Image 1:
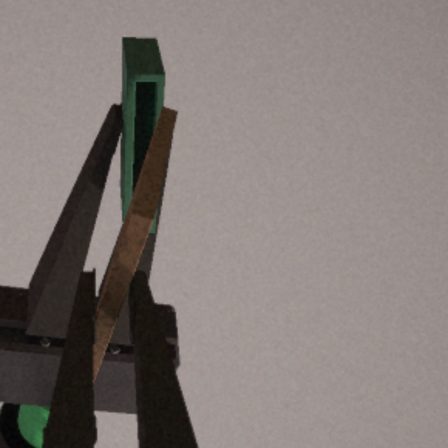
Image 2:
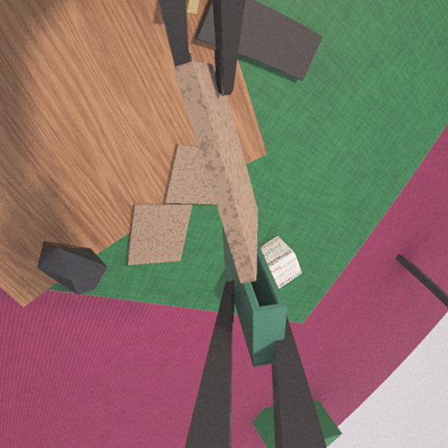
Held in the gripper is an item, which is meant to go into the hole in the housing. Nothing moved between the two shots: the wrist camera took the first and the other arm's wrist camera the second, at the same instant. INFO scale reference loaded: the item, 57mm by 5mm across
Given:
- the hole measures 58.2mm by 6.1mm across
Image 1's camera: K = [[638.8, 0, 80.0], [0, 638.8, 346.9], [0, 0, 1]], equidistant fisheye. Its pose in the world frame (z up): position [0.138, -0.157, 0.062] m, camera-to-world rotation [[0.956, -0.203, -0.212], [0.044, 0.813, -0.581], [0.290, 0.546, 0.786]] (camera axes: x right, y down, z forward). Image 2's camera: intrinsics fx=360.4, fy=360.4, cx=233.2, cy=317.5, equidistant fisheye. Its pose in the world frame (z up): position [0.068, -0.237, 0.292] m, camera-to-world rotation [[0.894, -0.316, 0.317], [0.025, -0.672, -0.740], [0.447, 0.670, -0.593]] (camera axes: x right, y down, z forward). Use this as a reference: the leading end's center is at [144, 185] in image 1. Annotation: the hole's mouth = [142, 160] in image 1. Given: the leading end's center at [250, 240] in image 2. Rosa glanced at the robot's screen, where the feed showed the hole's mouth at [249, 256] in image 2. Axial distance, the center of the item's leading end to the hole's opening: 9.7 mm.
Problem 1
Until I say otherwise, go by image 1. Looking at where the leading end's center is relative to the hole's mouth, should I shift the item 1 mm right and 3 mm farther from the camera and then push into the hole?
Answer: Not yet. That move goes the wrong way. Tilt the item's rear end 10° right and 10° farther from the camera, pivoting on its leading end. Roll it 14° counterclockwise, as seen from its rear end. Move the item 1 mm right and 3 mm closer to the camera. Then push it straight in.
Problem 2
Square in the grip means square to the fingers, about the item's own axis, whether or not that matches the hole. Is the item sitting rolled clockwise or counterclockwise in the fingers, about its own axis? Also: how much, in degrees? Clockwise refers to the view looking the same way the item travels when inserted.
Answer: clockwise, 15°
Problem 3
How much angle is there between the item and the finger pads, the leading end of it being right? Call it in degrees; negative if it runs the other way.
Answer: +11
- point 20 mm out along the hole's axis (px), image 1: [147, 196]
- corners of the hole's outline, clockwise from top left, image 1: [135, 82], [156, 82], [147, 227], [131, 227]
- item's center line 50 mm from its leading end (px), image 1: [119, 274]
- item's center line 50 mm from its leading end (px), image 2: [213, 110]
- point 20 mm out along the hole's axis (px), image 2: [248, 211]
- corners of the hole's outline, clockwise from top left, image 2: [228, 222], [241, 221], [276, 302], [259, 305]
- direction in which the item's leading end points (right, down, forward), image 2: [0.26, 0.76, 0.60]
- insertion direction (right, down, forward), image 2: [0.04, 0.71, 0.70]
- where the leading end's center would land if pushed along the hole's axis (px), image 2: [251, 261]
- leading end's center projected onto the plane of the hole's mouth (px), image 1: [142, 168]
